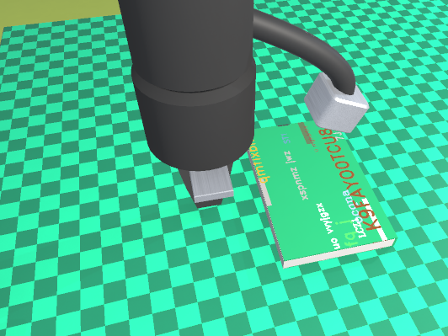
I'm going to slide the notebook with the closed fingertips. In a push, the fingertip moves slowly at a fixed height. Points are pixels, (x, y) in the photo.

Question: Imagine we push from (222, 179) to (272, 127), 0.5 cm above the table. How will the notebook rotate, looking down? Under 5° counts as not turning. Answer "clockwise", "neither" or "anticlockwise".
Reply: clockwise
